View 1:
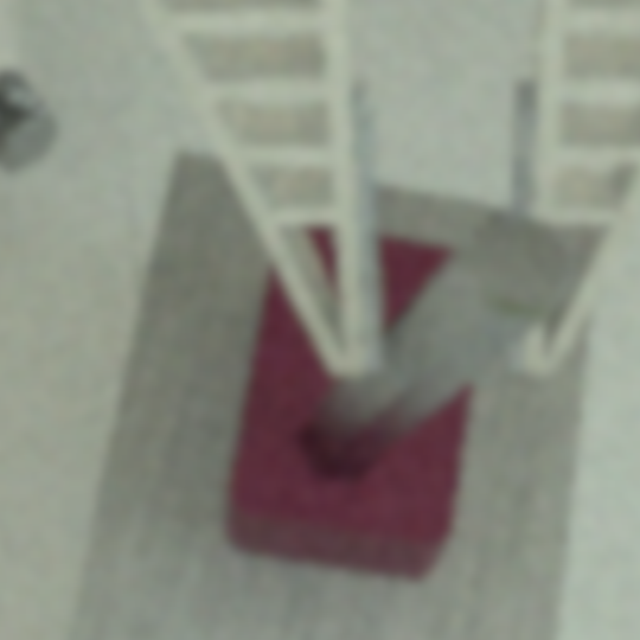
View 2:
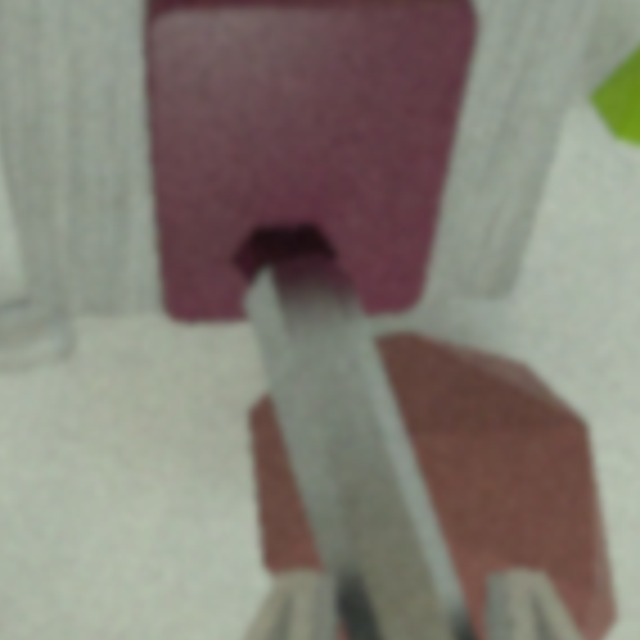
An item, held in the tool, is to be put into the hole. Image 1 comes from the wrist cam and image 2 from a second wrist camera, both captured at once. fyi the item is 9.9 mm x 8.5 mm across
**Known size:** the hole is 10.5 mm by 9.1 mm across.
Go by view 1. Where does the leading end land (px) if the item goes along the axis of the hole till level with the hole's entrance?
(347, 437)
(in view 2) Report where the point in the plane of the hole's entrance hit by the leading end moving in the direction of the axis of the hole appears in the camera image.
(291, 251)
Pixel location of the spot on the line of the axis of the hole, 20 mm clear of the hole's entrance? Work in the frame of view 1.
(358, 371)
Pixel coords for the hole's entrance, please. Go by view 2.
(284, 257)
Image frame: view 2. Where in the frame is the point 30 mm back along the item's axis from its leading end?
(396, 593)
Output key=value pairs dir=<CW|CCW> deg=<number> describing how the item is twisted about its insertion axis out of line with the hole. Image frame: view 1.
dir=CCW deg=7
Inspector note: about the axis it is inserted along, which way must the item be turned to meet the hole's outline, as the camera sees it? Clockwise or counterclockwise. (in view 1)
clockwise
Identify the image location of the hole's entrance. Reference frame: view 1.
(340, 443)
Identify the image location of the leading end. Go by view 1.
(350, 425)
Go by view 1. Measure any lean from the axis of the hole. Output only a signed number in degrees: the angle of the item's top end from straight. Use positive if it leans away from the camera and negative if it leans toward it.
-6
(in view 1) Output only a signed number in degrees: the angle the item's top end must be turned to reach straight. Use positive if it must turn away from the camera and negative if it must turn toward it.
6
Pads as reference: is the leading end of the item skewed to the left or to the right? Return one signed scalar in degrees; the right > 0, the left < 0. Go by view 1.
-18
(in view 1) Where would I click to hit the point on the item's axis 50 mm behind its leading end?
(505, 278)
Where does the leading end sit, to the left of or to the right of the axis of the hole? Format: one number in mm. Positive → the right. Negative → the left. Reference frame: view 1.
0.5
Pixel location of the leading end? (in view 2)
(295, 281)
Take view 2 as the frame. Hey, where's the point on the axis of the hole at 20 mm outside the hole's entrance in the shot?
(305, 442)
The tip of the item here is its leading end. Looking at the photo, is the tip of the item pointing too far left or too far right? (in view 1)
It's pointing too far left.
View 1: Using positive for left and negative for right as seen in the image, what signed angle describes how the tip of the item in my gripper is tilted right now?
11°
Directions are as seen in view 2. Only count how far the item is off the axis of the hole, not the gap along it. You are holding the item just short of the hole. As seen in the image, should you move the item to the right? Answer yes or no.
No
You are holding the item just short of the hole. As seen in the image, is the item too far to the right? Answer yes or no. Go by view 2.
Yes
